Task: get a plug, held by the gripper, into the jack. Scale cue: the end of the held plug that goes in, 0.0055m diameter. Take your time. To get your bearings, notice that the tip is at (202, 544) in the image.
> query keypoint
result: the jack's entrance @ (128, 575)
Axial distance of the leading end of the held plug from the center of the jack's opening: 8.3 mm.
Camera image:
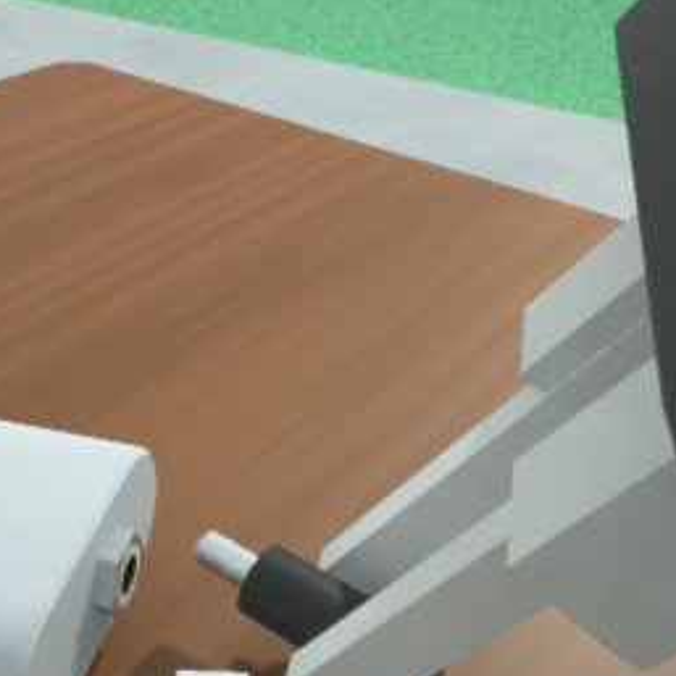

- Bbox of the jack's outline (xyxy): [120, 554, 136, 596]
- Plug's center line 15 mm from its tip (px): (282, 592)
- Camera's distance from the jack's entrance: 14.7 cm
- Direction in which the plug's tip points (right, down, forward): [-0.80, -0.40, 0.46]
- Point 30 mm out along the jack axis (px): (331, 619)
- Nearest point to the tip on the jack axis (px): (182, 587)
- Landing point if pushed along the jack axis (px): (150, 533)
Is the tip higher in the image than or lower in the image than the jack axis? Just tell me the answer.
Higher
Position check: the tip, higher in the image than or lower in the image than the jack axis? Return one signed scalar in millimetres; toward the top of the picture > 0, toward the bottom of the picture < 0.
+6.7
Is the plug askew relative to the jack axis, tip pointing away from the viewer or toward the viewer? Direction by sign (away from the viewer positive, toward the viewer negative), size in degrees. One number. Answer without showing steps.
+13.9
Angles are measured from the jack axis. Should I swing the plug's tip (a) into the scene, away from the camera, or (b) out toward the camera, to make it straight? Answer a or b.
b
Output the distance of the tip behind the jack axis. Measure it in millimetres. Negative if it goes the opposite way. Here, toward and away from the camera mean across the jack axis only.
+6.8
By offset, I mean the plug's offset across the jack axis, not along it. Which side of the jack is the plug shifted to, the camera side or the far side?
The far side, 6.8 mm.
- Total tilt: 22.0 degrees
